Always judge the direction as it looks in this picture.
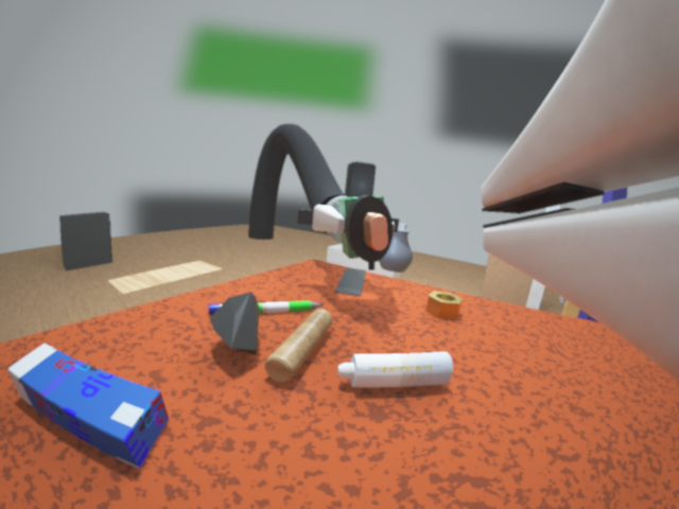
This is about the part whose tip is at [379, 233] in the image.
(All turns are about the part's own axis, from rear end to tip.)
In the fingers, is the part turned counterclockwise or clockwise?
Counterclockwise
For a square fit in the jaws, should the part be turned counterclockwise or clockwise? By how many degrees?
Clockwise, 10.6°
